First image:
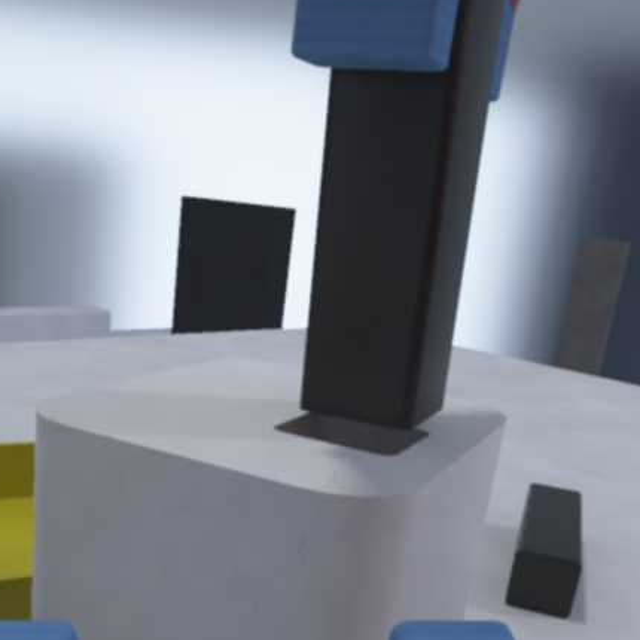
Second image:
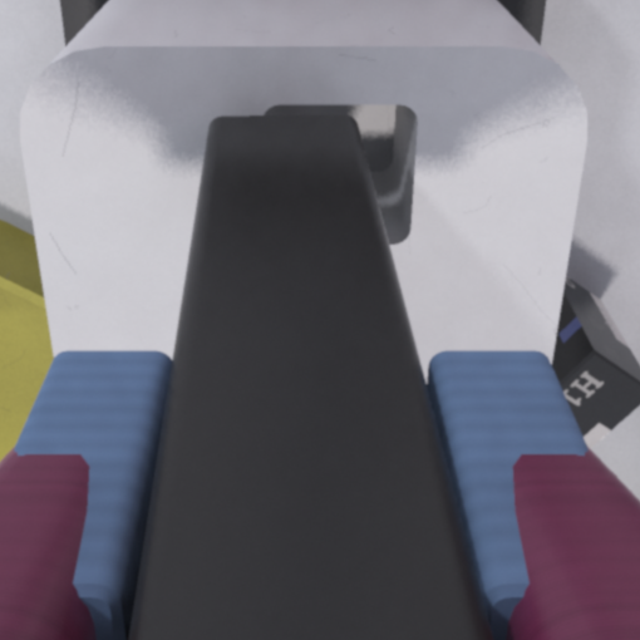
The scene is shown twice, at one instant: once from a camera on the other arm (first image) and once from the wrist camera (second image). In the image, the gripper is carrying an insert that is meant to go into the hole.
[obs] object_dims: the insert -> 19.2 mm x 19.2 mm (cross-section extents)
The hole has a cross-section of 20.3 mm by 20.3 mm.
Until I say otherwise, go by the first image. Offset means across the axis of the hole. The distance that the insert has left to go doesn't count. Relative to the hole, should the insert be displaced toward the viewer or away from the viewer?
Toward the viewer
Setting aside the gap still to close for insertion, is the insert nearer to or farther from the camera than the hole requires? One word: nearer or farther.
farther
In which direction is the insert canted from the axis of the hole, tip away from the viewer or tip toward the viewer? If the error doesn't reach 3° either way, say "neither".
neither
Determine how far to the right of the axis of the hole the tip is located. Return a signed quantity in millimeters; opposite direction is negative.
2.5
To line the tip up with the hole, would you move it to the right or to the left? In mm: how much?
2.5 mm left
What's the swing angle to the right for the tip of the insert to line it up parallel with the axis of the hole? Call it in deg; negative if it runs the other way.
-2
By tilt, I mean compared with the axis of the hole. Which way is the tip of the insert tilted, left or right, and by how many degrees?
Right, 2 degrees
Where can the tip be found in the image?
(372, 408)
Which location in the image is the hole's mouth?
(353, 430)
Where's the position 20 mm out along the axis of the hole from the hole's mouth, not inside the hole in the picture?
(372, 303)
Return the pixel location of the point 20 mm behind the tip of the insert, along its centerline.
(387, 284)
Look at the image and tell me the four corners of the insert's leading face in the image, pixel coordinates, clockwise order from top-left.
(295, 409), (341, 388), (445, 407), (409, 431)
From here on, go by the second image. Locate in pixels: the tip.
(284, 184)
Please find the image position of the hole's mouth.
(338, 177)
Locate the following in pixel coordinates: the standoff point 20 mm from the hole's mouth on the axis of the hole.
(345, 246)
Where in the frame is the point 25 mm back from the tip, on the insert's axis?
(288, 283)
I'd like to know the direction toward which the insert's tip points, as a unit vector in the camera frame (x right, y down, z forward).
[-0.04, -0.47, 0.88]
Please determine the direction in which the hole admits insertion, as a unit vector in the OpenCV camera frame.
[0.00, -0.45, 0.89]
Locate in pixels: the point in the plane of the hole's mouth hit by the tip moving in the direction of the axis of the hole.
(284, 176)
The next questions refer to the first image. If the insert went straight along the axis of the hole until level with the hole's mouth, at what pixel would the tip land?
(370, 422)
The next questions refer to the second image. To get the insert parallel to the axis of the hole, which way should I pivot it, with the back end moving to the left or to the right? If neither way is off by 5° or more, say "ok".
ok
